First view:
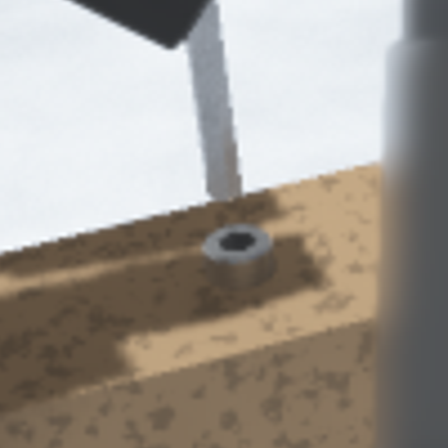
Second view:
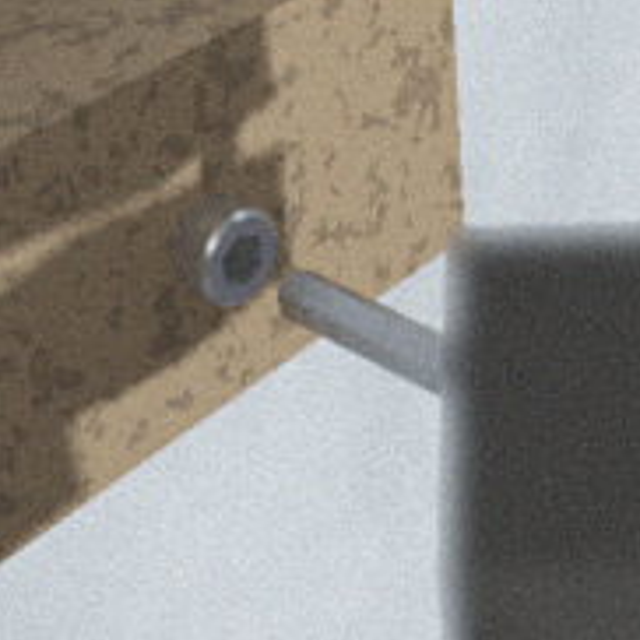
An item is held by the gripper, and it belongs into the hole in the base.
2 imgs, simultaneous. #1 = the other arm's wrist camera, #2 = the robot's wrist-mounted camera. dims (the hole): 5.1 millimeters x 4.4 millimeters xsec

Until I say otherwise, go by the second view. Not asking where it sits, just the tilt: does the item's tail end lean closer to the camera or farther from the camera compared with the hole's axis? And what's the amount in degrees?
closer, 1°
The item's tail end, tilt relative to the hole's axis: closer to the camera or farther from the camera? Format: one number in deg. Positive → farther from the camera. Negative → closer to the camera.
-1
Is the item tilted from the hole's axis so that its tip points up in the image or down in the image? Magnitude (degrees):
up, 1°
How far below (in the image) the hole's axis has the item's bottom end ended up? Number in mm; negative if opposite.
+1
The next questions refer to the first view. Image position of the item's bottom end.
[225, 194]
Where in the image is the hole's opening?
[237, 241]
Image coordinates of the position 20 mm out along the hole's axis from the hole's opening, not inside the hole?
[220, 96]
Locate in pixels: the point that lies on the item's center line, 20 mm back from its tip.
[204, 46]
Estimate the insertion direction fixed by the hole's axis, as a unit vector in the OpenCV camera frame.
[0.03, 0.87, 0.50]
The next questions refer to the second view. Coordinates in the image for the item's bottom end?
[293, 291]
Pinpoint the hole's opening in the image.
[242, 260]
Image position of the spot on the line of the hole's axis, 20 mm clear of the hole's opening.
[422, 345]
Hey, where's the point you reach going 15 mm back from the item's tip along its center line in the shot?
[432, 360]
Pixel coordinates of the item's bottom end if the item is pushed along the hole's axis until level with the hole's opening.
[236, 263]
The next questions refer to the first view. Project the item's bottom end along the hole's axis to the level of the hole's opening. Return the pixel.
[231, 242]
